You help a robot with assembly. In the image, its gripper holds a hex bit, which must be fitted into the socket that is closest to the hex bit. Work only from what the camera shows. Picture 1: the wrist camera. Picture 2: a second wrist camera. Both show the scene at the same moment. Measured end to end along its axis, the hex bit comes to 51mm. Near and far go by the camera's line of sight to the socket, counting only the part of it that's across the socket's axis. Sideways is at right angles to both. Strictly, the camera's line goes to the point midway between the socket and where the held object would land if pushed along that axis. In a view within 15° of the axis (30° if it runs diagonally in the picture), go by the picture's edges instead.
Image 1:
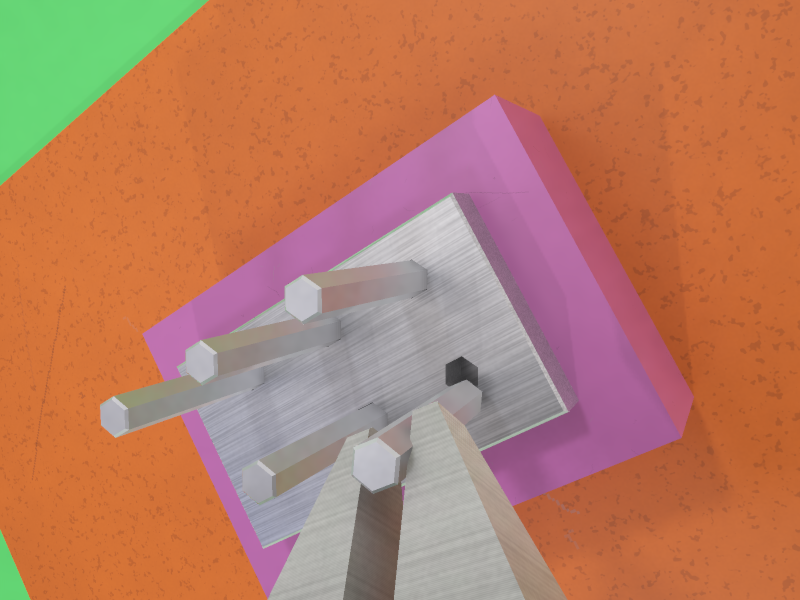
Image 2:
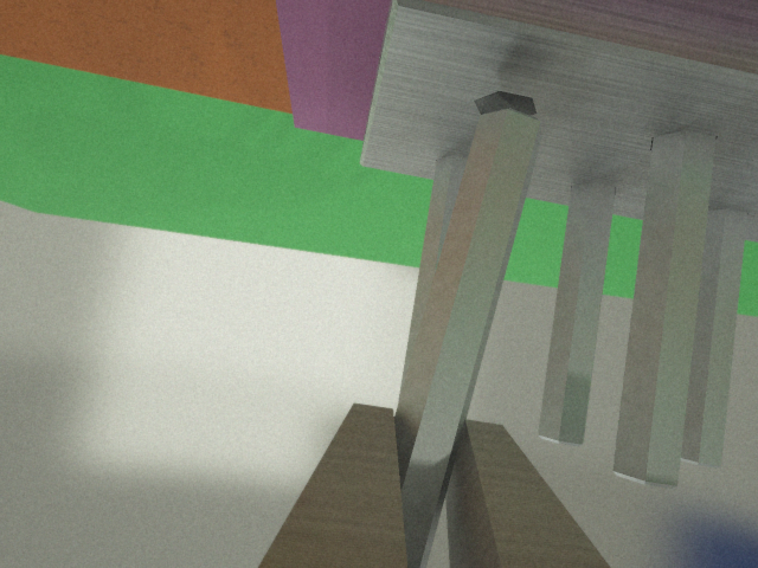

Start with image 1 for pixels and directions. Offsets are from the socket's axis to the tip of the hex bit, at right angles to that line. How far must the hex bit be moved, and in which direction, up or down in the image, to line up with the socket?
4.2 mm up
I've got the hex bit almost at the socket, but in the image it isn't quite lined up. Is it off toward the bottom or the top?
bottom
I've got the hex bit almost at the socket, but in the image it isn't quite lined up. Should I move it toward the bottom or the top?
top
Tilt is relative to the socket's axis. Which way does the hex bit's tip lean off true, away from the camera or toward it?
Away
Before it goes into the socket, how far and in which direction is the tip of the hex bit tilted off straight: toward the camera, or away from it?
7° away from the camera
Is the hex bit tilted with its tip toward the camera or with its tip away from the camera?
It's tilted 7° with its tip away from the camera.
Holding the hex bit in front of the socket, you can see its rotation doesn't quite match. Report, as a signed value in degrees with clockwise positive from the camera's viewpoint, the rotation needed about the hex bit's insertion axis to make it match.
-4 degrees
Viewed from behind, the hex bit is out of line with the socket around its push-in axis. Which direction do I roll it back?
Counterclockwise
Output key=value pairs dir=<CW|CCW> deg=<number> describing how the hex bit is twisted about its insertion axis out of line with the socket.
dir=CW deg=4
